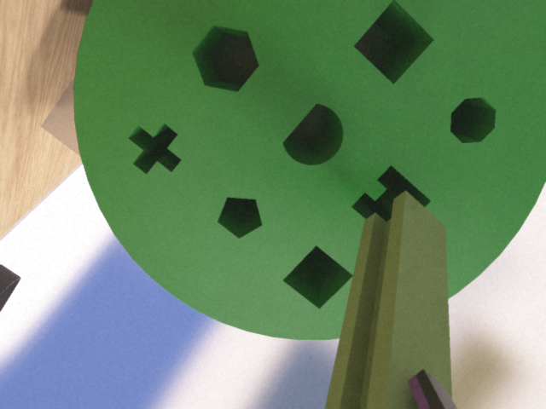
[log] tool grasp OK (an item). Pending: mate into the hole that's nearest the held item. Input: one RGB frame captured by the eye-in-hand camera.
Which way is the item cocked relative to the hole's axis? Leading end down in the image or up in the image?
up
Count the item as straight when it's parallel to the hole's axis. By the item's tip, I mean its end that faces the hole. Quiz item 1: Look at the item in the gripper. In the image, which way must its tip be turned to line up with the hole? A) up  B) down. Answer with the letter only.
B
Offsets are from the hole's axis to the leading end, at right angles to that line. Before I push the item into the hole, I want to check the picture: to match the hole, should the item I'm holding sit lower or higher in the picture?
higher
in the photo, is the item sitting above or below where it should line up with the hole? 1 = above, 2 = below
2
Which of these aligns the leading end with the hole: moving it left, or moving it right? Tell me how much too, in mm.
1.1 mm left
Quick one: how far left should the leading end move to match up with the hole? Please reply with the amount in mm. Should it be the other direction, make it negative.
+1.1
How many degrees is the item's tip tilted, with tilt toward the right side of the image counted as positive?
17°
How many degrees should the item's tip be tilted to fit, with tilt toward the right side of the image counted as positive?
-17°
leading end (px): (404, 221)
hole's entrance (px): (391, 203)
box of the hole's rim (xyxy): [355, 167, 427, 238]
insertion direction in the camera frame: [0.00, -0.30, 0.95]
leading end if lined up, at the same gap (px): (401, 215)
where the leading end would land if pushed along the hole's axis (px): (393, 209)
